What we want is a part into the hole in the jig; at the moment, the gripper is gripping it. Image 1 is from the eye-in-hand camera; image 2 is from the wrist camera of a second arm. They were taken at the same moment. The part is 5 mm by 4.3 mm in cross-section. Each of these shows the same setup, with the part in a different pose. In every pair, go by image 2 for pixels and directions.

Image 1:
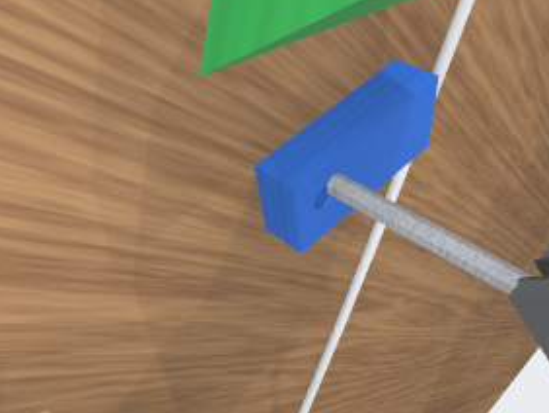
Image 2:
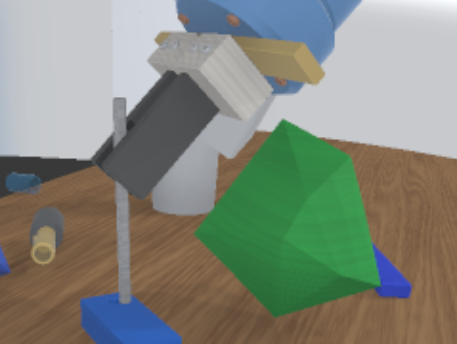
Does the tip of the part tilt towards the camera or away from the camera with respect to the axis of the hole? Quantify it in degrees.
away, 4 degrees

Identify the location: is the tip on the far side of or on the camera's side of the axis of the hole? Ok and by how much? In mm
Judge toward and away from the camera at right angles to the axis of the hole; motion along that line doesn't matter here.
camera's side, 1.2 mm

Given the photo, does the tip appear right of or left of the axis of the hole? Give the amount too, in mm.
right, 3.9 mm

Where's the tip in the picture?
(125, 301)

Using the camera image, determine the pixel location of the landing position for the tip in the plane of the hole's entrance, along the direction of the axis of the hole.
(125, 302)

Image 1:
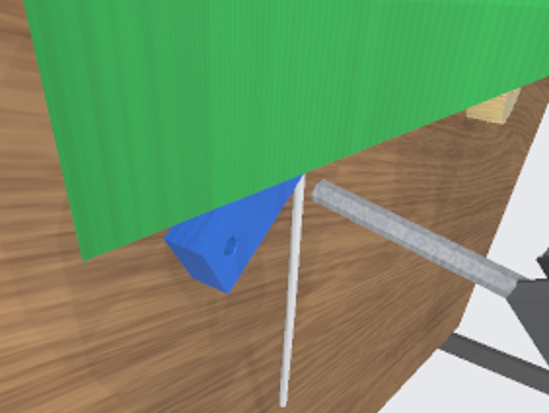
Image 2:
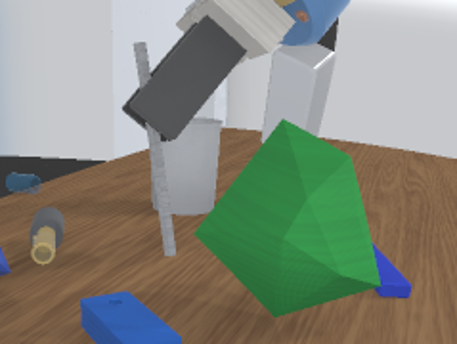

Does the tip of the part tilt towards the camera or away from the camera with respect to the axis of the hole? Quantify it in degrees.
towards, 3 degrees

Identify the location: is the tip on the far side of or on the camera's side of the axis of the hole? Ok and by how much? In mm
camera's side, 3.4 mm

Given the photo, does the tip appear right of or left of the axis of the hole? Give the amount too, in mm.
right, 21.3 mm

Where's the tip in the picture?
(170, 254)

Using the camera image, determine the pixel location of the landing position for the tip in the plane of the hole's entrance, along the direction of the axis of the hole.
(169, 305)

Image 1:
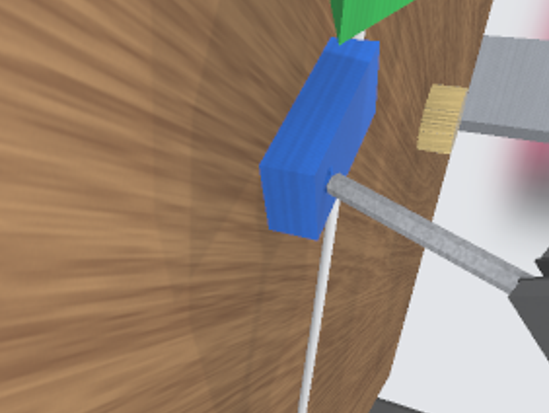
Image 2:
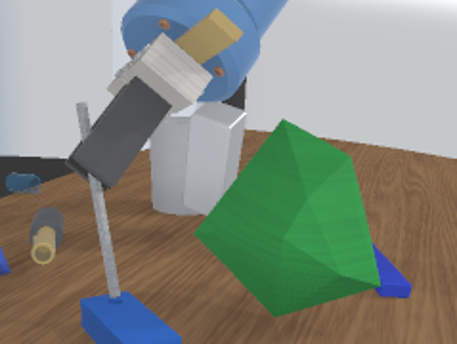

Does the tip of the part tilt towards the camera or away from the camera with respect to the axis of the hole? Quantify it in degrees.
towards, 19 degrees

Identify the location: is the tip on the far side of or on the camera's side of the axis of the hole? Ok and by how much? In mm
far side, 1.3 mm

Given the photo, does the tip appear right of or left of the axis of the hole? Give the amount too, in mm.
0.0 mm

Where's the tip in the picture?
(115, 297)

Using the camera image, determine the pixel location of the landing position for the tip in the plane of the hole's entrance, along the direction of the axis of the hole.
(115, 300)
